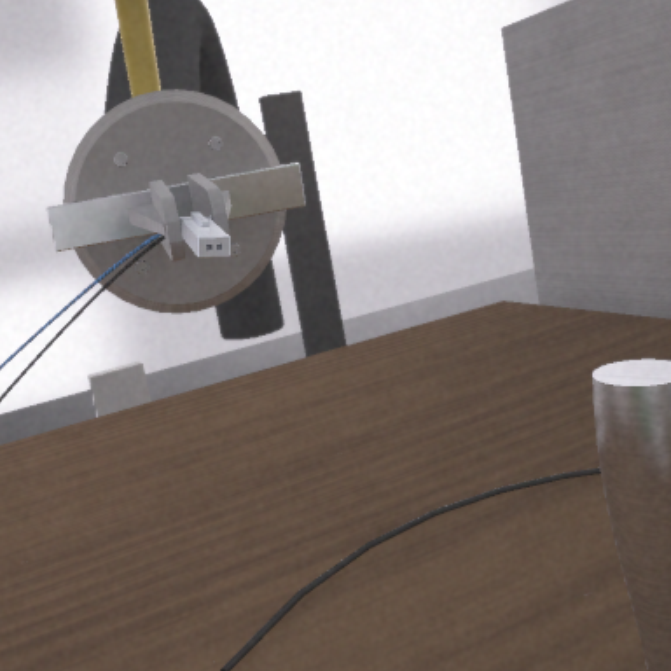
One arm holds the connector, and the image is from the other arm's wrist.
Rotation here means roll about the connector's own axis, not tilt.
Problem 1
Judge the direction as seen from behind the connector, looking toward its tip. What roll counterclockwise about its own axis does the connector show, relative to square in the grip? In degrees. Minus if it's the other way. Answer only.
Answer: 9
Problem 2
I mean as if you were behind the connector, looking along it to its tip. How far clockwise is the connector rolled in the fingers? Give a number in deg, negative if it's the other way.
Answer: -9
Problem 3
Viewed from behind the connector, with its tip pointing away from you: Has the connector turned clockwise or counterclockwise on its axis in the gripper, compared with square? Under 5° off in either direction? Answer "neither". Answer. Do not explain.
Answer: Counterclockwise
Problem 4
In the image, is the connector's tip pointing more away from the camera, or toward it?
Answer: Toward
